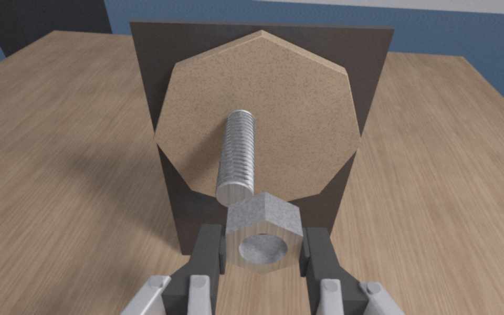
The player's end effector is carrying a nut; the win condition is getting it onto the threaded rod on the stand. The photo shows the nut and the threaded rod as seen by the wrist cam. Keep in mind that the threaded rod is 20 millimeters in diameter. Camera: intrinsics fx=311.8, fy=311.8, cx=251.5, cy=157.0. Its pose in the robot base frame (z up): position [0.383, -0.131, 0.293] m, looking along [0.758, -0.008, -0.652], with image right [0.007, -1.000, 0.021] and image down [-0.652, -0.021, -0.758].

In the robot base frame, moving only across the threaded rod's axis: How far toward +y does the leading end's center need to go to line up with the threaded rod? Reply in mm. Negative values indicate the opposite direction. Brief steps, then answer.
Move to the right ≈ -14.1 mm, along [-0.01, -1.00, -0.01]
Move further from the camera ≈ -3.1 mm, along [0.00, 0.01, -1.00]
y: -14.1 × -1.0 + -3.1 × 0.01 = 14.1 mm
Answer: +14.1

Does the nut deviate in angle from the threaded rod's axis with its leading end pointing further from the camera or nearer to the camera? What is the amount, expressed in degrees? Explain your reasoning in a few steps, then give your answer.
If it were straight, the nut would be seen about 52° from end-on
It's seen about 47° from end-on
Its rear end leans 52 - 47 = 5° nearer to the camera, so its leading end points further from the camera
Answer: further, 5°

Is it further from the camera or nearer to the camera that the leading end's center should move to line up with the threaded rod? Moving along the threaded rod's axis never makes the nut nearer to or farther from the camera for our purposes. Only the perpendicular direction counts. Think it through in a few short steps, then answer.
Leading end at (262, 220), threaded rod at (234, 196)
Gap along the axis ≈ 11.5 mm
Pushed straight on, it lands at (262, 201)
Its miss has a component of 4.2 px further from the camera
Scale that way ≈ 1.35 px/mm
Offset = 4.2 / 1.35 = 3.1 mm
Answer: nearer

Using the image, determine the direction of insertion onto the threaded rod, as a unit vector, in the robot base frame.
[1.00, -0.01, 0.00]

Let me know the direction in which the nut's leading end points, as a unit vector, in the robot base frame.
[1.00, -0.01, -0.08]

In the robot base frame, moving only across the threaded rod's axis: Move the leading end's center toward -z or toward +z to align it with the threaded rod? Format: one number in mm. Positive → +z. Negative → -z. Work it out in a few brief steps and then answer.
Move to the right ≈ -14.1 mm, along [-0.01, -1.00, -0.01]
Move further from the camera ≈ -3.1 mm, along [0.00, 0.01, -1.00]
z: -14.1 × -0.01 + -3.1 × -1.0 = 3.2 mm
Answer: +3.2
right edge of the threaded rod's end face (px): (252, 197)
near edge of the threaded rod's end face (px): (234, 183)
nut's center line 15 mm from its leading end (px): (263, 245)
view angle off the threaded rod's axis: 48°
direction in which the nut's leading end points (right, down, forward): [0.01, -0.59, 0.81]
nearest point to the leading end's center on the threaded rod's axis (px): (233, 214)
